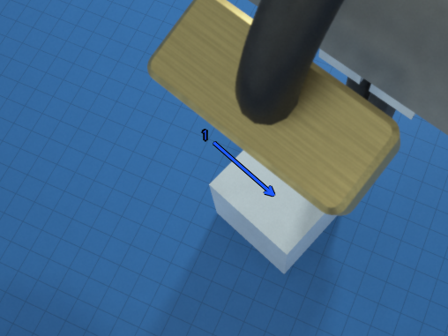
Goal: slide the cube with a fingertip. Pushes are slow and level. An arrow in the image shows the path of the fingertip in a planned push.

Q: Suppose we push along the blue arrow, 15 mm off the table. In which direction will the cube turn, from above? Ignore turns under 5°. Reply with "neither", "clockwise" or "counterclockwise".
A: neither
